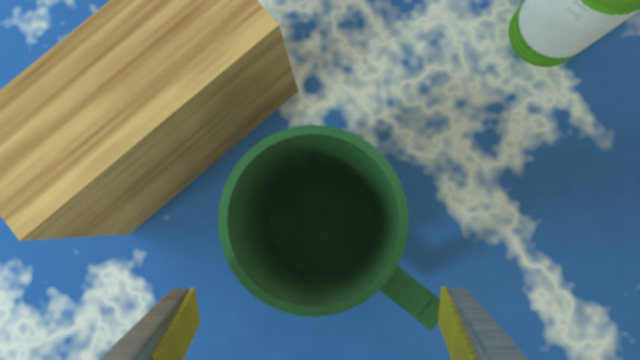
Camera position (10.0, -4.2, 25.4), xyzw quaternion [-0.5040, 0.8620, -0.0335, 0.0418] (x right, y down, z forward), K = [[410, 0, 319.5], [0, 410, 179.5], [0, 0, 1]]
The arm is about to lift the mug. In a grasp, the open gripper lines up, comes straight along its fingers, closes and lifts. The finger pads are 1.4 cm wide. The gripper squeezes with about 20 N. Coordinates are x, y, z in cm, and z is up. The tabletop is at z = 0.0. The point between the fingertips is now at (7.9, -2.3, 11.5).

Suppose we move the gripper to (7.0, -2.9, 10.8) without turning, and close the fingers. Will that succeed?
No

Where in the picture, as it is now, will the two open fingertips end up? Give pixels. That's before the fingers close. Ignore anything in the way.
(230, 313) and (460, 313)

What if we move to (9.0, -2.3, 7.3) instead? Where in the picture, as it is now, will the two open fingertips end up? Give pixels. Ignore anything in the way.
(218, 263) and (401, 262)

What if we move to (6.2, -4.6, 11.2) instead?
(282, 314) and (524, 314)

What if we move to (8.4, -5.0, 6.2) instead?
(281, 244) and (455, 242)

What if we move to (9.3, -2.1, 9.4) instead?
(194, 263) and (401, 262)

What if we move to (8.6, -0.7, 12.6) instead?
(127, 319) and (388, 319)

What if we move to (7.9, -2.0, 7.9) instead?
(220, 291) and (410, 290)

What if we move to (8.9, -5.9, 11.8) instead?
(275, 224) and (521, 222)
